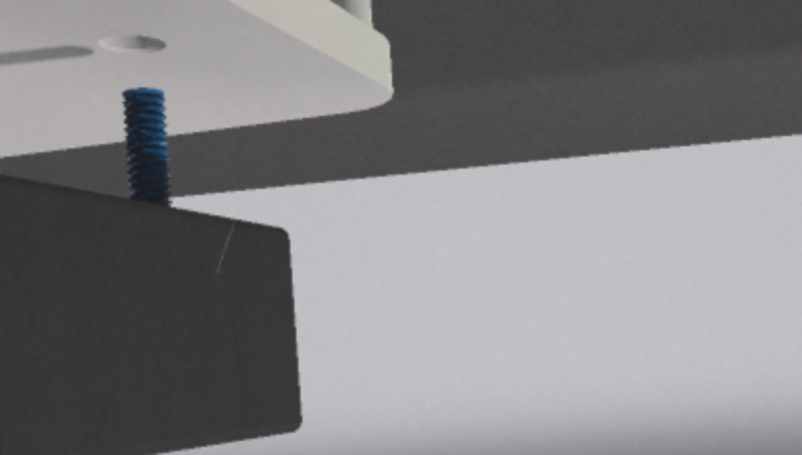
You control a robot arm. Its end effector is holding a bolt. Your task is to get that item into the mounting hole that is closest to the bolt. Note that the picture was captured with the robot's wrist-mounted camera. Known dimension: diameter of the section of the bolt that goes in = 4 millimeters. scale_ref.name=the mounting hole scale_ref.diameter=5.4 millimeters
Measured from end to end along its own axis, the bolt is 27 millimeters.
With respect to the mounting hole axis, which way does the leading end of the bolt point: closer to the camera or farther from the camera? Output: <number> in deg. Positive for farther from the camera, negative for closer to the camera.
0

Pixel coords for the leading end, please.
(143, 92)

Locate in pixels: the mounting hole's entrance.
(132, 44)

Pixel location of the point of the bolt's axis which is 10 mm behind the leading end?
(150, 196)

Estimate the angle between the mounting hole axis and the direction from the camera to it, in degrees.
74

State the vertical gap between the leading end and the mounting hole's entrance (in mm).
4.6

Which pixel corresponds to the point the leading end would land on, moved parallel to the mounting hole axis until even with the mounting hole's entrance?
(140, 44)

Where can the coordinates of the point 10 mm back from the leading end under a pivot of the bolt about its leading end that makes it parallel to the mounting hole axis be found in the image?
(150, 196)
